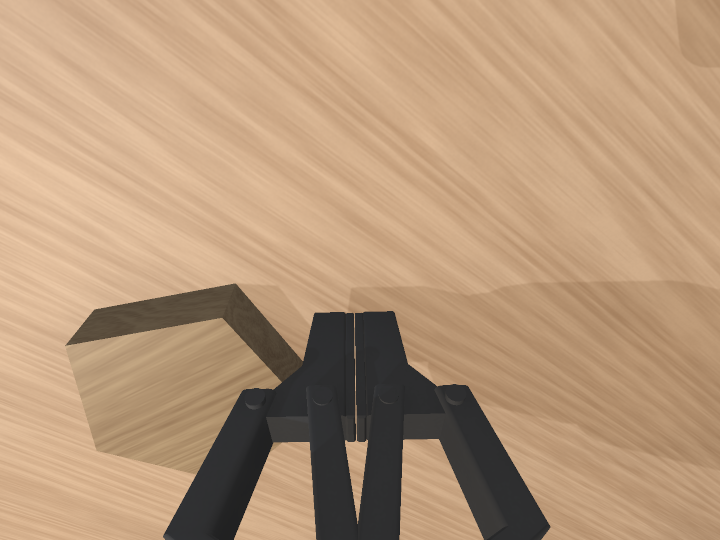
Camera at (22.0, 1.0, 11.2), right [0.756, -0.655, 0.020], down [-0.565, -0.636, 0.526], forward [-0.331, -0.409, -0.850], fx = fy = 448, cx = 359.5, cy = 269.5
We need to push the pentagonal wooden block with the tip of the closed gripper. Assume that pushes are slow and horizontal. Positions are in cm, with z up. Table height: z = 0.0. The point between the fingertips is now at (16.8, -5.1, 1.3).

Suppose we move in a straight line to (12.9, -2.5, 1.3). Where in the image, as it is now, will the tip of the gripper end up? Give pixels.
(194, 343)

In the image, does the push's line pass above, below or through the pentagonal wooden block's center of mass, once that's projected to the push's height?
Above it

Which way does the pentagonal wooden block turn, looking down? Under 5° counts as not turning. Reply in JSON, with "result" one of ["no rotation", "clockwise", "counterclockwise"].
{"result": "counterclockwise"}

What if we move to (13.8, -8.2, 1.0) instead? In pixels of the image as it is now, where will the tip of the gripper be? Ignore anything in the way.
(348, 422)

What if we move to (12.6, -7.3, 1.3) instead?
(303, 429)

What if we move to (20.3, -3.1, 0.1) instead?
(405, 183)
